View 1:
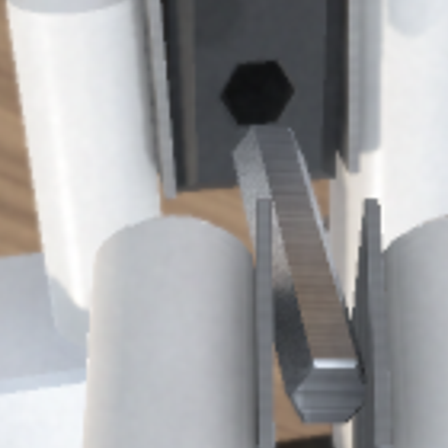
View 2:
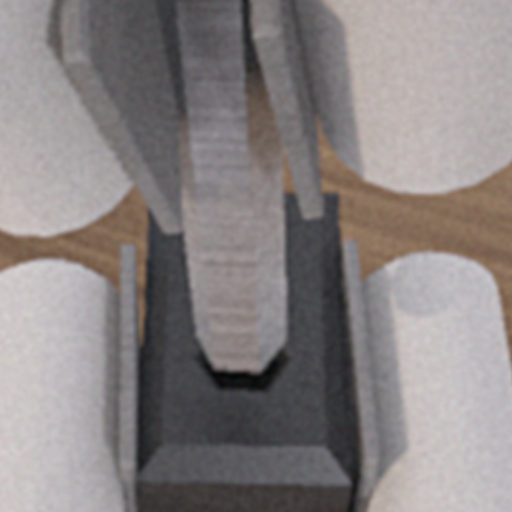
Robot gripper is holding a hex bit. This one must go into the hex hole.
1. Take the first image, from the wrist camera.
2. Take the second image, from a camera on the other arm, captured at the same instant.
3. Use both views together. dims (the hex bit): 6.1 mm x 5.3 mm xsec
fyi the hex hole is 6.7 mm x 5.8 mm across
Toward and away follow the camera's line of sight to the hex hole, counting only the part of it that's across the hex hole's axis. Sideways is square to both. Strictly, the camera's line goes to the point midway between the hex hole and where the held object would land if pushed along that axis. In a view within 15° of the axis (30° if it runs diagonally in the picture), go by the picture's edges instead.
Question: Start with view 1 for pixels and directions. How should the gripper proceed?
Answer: Swing the hex bit's rear end 4° right, pivoting on its tip. Twist it 6° counterclockwise, as seen from its rear end. Shift the hex bit 1.2 mm right and 2.4 mm to the near side. Then slide it straight in.
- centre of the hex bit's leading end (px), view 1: (267,152)
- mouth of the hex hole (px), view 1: (258,95)
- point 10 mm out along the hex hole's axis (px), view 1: (281,147)
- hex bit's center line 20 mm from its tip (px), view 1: (298,274)
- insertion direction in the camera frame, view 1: [-0.16, -0.63, 0.76]
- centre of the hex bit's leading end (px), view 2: (241,340)
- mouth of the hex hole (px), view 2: (242,353)
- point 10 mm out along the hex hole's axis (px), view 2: (247,265)
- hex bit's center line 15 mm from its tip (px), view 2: (230,187)
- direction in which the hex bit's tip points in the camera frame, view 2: [0.08, 0.49, 0.87]
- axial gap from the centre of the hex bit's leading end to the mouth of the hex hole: 5.3 mm
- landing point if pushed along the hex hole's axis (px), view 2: (239,385)
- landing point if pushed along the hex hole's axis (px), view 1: (255,125)

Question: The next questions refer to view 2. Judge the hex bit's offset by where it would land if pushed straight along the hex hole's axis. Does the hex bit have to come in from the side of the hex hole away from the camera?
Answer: No

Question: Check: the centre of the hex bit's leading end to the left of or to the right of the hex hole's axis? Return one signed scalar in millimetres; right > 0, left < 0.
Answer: -0.1
